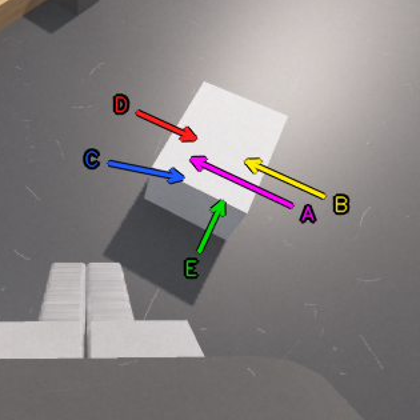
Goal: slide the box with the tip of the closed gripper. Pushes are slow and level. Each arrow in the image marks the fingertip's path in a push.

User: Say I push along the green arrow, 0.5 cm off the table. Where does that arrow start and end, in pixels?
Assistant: From (199, 251) to (222, 202)

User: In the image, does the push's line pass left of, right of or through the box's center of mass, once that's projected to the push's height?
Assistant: Right of it

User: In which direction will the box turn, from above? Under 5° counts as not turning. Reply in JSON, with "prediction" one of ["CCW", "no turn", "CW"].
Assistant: {"prediction": "CCW"}
